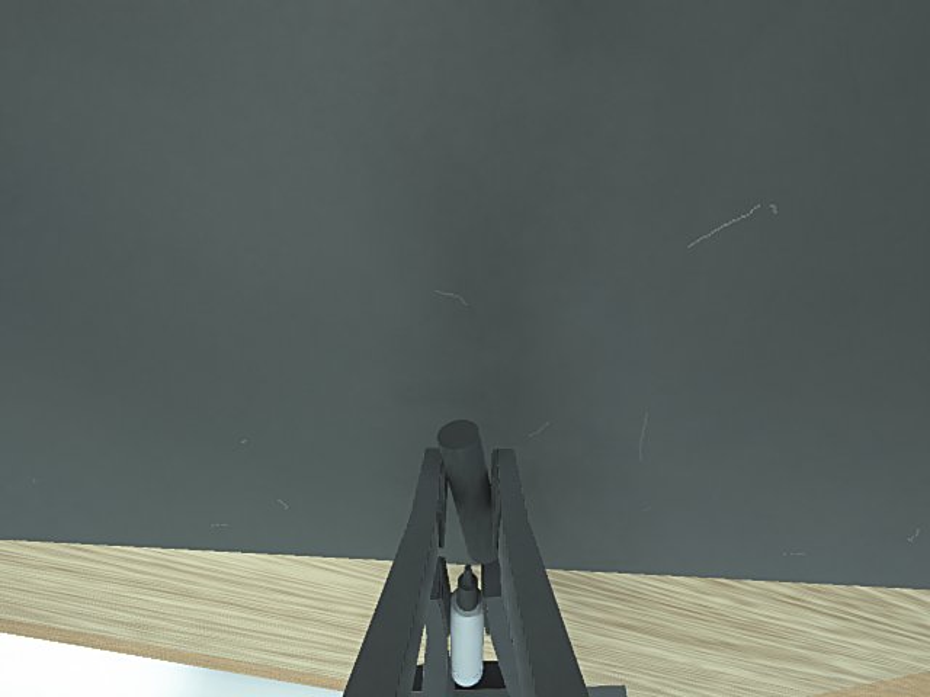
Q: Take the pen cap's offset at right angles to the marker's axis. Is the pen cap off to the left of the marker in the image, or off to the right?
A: It's off to the right.
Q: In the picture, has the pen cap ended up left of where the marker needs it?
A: No
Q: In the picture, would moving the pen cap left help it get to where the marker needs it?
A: Yes
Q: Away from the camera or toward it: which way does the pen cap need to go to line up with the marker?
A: toward
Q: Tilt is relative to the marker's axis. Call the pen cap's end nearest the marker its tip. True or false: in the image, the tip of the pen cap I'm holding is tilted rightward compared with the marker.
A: True
